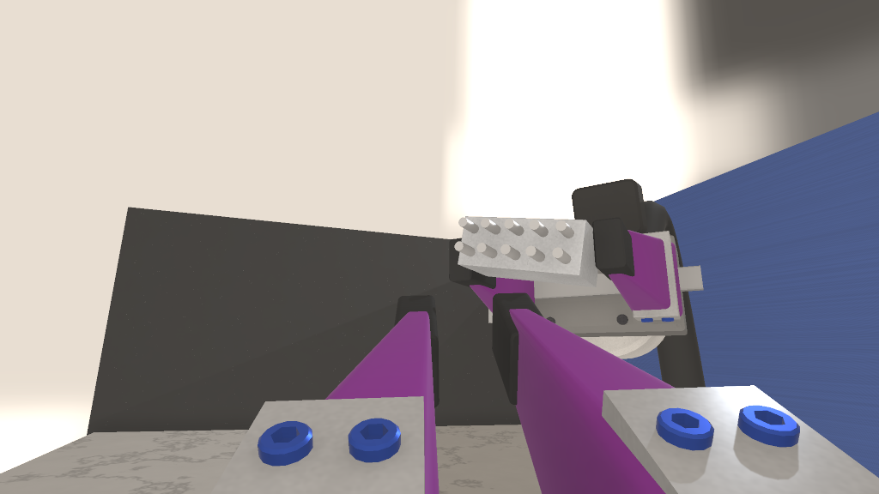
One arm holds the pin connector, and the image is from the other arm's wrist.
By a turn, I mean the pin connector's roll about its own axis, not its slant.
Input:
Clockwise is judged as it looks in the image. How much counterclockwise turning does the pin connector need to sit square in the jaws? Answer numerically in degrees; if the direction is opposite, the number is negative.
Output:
10
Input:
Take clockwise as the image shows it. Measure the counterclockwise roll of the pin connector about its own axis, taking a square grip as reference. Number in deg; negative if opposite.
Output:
-10
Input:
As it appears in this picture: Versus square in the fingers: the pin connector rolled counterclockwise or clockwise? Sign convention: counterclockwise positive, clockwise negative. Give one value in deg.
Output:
-10
